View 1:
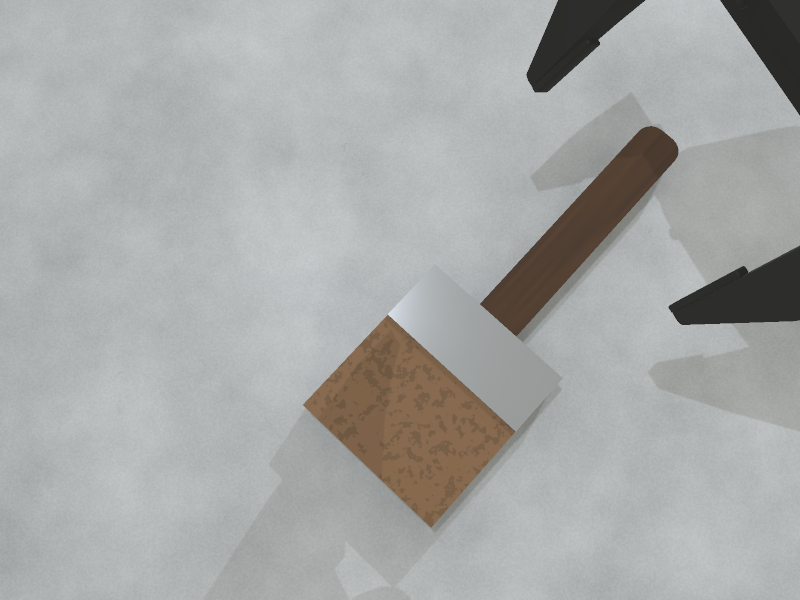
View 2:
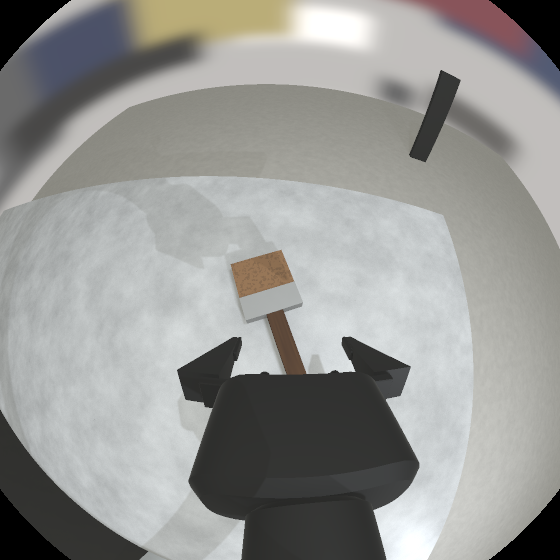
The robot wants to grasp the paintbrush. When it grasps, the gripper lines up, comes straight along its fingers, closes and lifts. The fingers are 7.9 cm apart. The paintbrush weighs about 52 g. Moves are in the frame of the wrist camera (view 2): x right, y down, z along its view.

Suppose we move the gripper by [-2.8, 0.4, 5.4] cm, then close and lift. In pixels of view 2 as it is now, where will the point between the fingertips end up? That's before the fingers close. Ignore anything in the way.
[262, 330]

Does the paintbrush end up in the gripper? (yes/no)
yes

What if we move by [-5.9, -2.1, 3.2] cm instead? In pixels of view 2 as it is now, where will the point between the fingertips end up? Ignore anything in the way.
[226, 308]

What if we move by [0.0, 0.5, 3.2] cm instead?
[290, 337]

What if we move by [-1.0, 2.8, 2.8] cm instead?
[279, 362]
